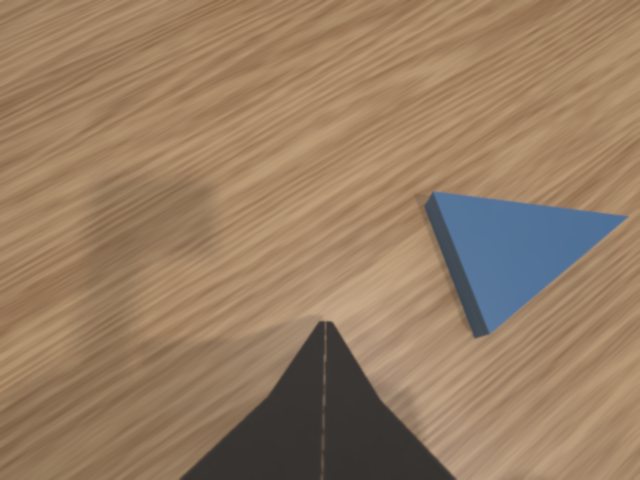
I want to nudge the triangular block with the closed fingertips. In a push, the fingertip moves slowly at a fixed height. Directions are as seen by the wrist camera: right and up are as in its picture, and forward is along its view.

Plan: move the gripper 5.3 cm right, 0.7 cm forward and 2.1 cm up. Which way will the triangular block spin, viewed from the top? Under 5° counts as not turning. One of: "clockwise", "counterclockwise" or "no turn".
no turn

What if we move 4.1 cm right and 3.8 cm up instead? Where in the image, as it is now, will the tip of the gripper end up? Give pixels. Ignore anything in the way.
(449, 211)
